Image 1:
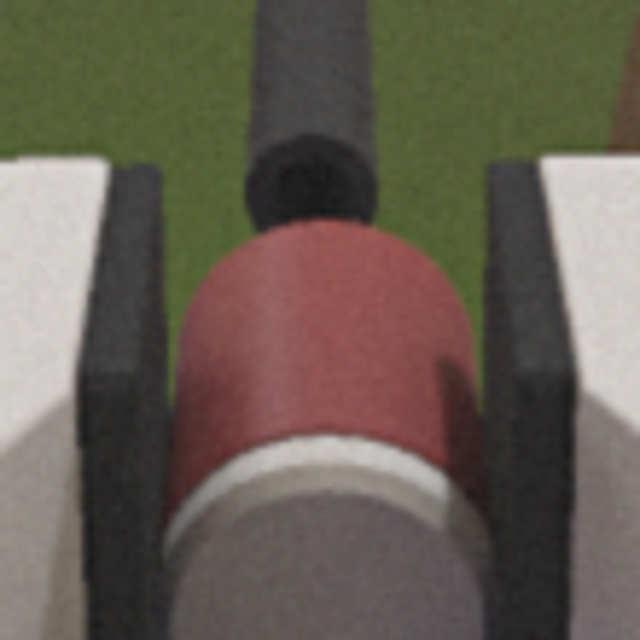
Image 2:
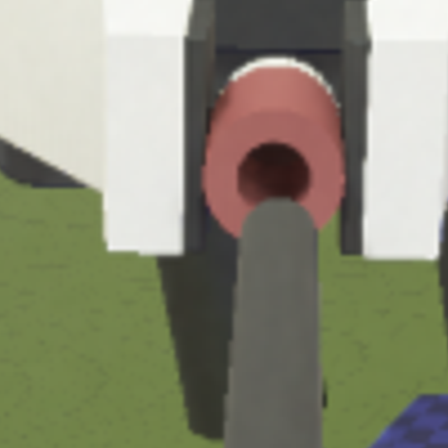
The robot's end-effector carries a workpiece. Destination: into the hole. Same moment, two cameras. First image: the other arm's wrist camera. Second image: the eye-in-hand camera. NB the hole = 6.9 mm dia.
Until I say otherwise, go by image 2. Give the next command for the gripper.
Shift the workpiece 0.6 mm left. Then guide it straight in.
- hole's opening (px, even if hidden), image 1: (325, 359)
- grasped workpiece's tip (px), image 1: (311, 197)
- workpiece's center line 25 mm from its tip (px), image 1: (312, 34)
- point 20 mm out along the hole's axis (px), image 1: (324, 192)
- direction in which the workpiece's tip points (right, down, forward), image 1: [-0.02, 0.41, -0.91]
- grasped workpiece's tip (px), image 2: (279, 236)
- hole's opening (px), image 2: (273, 179)
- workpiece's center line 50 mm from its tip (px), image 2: (273, 434)
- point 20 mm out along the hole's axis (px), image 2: (271, 236)
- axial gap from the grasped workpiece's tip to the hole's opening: 19.6 mm
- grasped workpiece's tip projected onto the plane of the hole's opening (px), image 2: (280, 180)
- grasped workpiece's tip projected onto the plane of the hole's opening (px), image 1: (311, 362)
